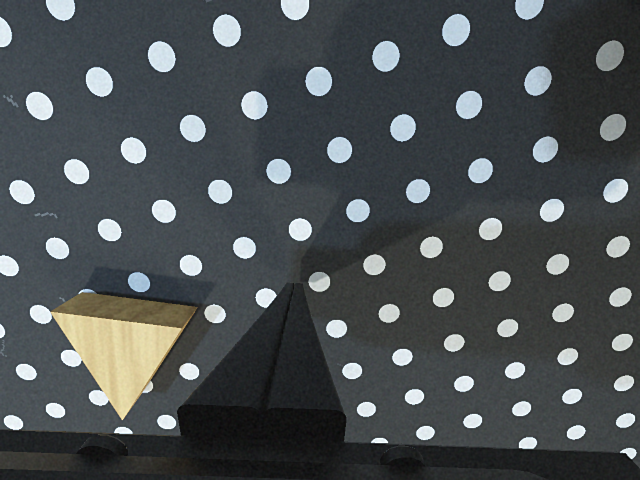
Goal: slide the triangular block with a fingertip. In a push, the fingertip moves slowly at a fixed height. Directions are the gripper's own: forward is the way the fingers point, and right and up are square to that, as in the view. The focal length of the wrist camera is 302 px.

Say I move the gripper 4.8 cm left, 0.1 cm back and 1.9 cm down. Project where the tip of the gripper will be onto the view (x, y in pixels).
(151, 337)

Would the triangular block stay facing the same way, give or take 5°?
No.

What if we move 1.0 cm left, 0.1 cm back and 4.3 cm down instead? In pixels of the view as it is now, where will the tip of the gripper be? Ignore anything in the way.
(263, 394)

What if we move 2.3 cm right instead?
(365, 295)
